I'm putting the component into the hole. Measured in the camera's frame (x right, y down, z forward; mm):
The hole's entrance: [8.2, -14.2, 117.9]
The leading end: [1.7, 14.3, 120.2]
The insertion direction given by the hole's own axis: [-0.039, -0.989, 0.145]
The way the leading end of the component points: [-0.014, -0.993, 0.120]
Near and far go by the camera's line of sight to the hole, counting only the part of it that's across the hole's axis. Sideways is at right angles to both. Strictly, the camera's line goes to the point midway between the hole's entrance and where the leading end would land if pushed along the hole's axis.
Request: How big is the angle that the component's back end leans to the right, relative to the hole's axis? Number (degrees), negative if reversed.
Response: -2

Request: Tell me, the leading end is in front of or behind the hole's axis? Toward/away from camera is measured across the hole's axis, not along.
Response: Behind

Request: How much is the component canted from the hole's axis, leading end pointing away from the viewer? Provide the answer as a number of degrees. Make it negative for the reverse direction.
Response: -1

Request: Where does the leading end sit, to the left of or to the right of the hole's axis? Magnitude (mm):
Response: Left, 7.9 mm
